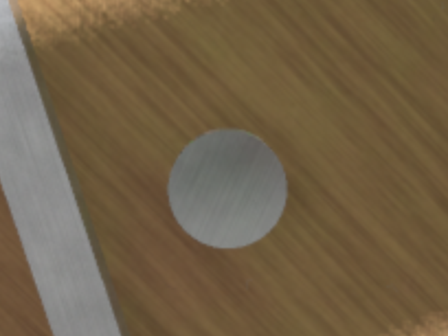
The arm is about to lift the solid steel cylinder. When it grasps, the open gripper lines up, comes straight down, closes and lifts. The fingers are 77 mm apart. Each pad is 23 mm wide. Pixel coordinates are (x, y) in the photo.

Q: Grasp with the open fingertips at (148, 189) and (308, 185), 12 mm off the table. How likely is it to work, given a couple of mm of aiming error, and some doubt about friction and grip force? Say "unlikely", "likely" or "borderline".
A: likely
